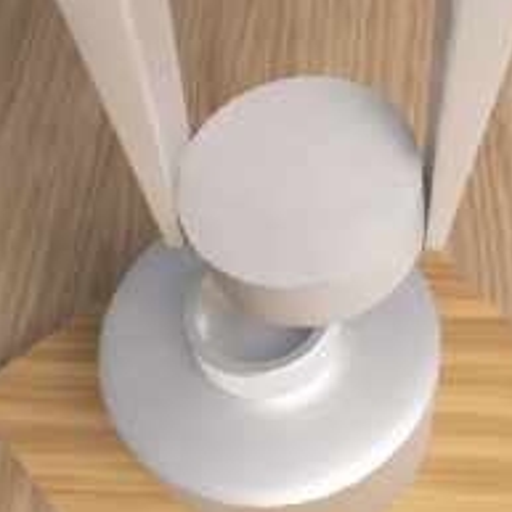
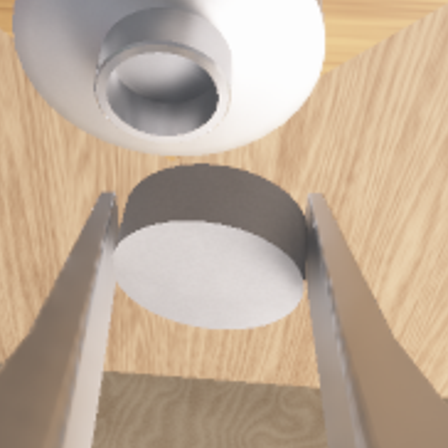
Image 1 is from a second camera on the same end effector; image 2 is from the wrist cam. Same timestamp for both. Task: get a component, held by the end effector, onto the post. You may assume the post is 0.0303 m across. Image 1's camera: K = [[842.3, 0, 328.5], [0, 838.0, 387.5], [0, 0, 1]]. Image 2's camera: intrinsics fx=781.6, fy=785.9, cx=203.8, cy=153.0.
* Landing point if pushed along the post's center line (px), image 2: [221, 108]
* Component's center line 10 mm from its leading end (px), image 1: [300, 188]
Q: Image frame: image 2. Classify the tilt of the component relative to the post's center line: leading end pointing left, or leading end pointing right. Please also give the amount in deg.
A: Right, 5°
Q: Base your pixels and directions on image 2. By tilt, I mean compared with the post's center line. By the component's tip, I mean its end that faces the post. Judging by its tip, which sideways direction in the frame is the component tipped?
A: Right
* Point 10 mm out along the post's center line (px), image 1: [250, 278]
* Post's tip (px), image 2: [162, 96]
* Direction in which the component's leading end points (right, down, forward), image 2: [0.14, -0.74, 0.65]
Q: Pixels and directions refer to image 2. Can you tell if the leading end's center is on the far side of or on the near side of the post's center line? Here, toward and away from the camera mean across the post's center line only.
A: Far side
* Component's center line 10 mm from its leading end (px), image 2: [208, 266]
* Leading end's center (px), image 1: [311, 224]
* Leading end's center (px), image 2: [215, 223]
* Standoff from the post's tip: 31.8 mm
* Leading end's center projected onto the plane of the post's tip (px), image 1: [325, 317]
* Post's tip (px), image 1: [257, 304]
